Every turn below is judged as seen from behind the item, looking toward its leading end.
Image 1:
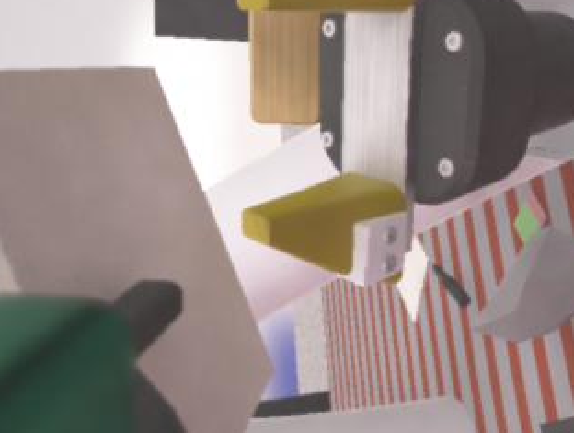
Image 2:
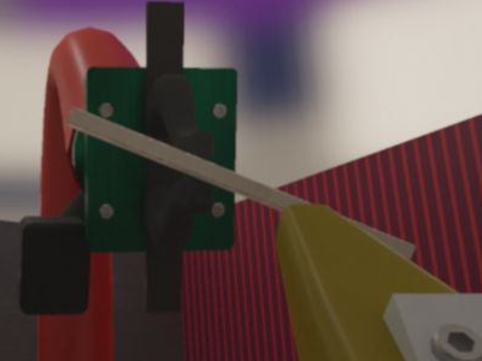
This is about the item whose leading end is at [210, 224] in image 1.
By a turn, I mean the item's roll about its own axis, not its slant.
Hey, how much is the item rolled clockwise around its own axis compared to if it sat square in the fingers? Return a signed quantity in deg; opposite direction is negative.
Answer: -22
